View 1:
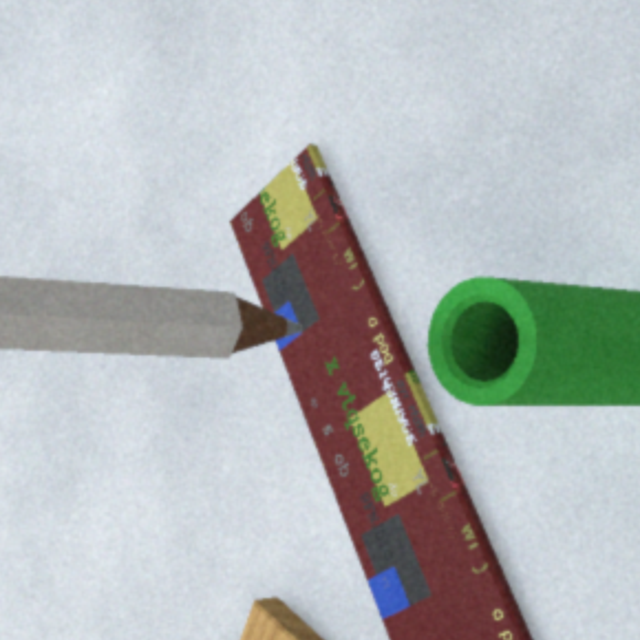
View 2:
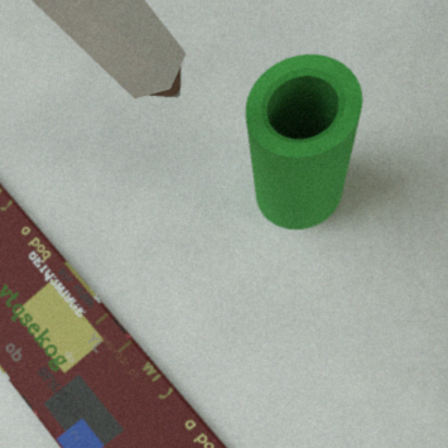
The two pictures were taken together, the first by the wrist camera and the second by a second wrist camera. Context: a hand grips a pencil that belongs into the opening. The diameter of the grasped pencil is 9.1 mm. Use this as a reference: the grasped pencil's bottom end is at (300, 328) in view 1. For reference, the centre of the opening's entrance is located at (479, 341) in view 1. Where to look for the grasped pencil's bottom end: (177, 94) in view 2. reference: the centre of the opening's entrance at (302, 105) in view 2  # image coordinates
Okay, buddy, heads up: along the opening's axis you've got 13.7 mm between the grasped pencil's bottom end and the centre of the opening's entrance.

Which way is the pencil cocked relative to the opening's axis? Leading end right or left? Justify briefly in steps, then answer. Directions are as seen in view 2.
Leading end at (177, 94)
20 mm back along its center line: (124, 35)
If it were straight, that would be at (155, 26)
The difference has a component of 32.5 px left
At about 9.15 px/mm, that's 32.5 / 9.15 = 3.6 mm
Its rear end leans asin(3.6 / 20) = 10° that way, so its leading end points right
=> Right
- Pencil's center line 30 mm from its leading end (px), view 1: (78, 316)
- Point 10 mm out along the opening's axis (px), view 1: (423, 338)
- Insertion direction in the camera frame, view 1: [0.83, 0.03, 0.56]
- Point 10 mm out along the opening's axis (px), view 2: (303, 77)
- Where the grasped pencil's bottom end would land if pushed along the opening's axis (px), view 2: (188, 129)
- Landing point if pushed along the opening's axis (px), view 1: (377, 332)

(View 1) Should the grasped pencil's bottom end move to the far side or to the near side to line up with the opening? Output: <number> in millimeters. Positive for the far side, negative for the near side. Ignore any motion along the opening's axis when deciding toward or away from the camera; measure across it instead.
-15.8
